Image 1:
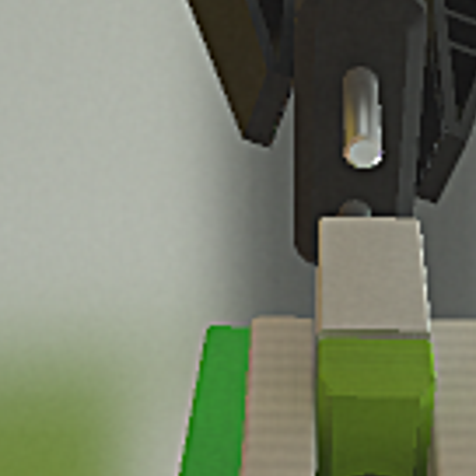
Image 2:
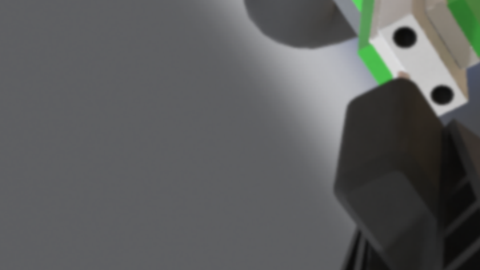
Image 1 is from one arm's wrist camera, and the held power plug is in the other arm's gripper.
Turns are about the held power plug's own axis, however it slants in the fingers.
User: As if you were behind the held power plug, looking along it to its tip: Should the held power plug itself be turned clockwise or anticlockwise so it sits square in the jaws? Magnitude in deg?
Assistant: Anticlockwise, 20 degrees
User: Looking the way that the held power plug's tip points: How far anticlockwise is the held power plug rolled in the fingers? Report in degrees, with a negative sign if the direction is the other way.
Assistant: -20
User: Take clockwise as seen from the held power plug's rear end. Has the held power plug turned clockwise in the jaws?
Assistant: Yes
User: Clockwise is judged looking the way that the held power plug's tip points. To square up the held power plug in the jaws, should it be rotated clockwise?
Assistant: No
